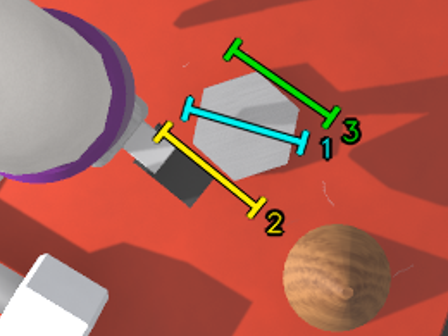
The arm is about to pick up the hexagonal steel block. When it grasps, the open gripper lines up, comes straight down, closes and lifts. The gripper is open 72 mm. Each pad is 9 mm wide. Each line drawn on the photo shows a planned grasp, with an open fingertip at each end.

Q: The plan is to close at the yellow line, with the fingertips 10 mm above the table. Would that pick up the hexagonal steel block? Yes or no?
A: No
